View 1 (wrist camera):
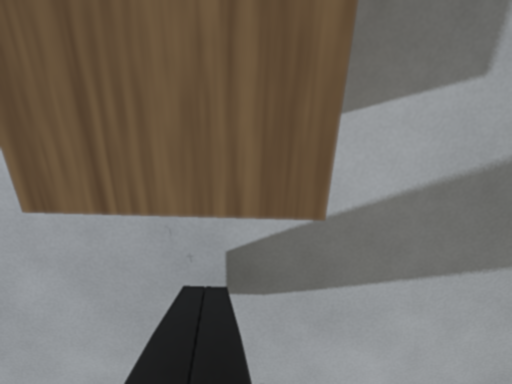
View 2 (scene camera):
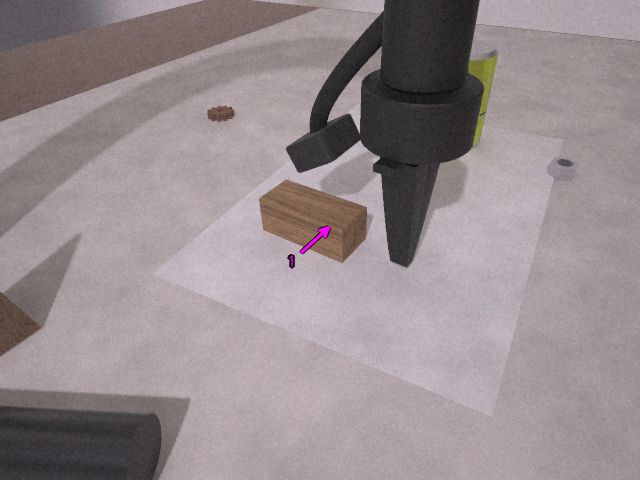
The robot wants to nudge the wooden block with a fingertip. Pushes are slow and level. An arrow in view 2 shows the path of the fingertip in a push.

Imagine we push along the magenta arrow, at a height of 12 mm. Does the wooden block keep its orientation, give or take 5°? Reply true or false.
false
